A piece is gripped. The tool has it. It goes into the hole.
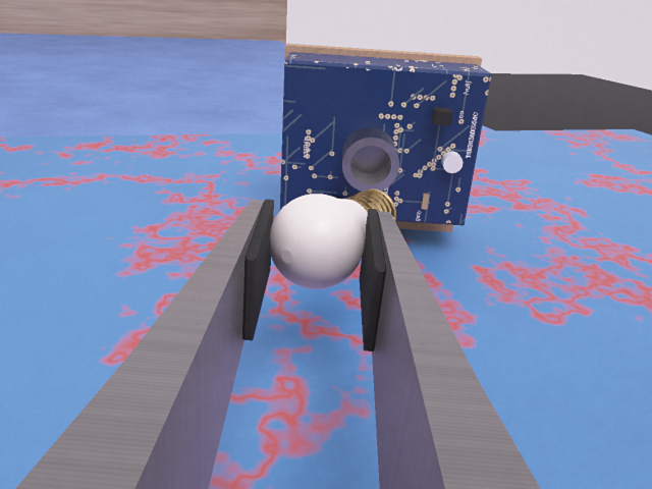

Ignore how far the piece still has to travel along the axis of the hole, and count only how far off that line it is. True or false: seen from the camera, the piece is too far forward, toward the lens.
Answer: True

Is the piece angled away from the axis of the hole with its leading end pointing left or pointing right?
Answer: Right

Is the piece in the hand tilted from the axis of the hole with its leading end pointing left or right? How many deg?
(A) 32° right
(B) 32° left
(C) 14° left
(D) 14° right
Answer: A

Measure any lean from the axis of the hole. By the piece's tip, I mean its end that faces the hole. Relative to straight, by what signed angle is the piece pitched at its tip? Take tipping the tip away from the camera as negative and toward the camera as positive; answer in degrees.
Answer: -10°

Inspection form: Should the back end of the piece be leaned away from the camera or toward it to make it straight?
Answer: The back end should be leaned 10° away from the camera.

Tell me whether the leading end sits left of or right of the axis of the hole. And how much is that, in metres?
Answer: Left, 0.0004 m
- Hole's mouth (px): (370, 165)
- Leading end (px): (376, 211)
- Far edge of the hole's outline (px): (373, 184)
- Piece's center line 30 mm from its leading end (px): (301, 249)
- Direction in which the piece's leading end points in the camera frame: [0.58, -0.29, 0.76]
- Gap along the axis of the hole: 0.0401 m
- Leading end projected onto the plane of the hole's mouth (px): (369, 163)
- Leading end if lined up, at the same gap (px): (378, 214)
